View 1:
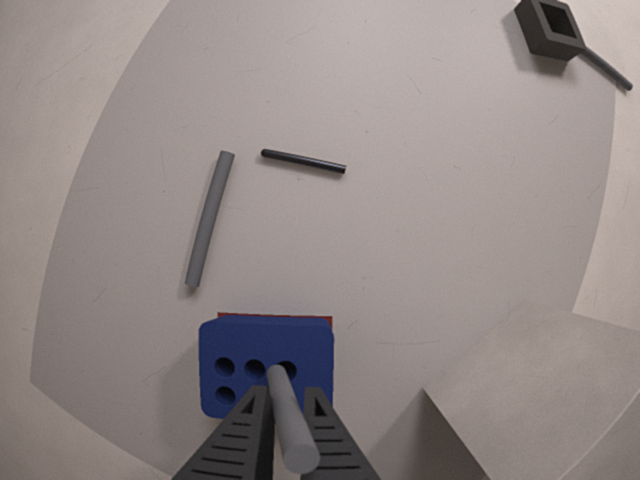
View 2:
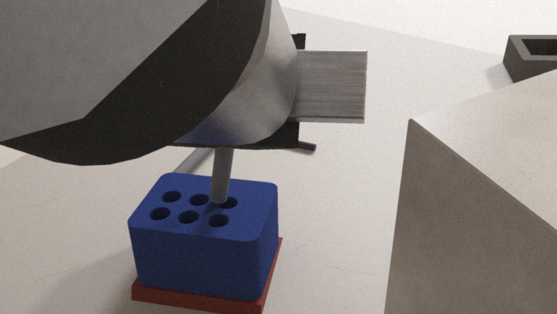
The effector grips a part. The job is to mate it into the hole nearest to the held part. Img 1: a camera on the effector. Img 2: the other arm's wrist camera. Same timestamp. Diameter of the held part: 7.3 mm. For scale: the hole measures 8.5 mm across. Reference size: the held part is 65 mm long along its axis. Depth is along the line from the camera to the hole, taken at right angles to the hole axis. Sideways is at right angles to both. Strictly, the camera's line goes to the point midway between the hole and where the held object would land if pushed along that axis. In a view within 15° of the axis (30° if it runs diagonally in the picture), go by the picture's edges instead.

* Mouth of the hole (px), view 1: (285, 371)
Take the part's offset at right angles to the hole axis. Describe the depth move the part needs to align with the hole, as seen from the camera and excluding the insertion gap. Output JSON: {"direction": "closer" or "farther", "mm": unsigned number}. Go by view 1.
{"direction": "closer", "mm": 2}
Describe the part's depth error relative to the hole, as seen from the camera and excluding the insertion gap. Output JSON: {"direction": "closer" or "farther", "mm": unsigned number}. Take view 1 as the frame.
{"direction": "farther", "mm": 2}
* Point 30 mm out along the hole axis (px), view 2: (222, 138)
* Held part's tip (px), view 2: (218, 198)
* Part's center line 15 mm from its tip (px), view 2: (222, 168)
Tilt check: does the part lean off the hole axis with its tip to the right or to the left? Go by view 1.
Left
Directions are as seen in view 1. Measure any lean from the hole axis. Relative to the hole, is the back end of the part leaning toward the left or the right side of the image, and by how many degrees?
Toward the right side, 10 degrees
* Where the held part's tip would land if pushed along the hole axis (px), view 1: (277, 372)
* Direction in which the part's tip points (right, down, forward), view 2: [-0.17, 0.83, 0.53]
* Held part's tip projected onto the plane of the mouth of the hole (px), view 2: (218, 202)
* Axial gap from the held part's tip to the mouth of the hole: 2 mm
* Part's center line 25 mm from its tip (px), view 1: (282, 395)
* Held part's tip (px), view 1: (276, 373)
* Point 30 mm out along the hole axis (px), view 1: (277, 396)
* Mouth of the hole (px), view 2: (226, 202)
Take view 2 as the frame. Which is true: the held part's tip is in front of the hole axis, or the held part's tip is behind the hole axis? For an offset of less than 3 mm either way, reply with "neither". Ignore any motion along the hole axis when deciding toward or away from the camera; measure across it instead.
neither
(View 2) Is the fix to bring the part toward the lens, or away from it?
Toward the lens, 1 mm.
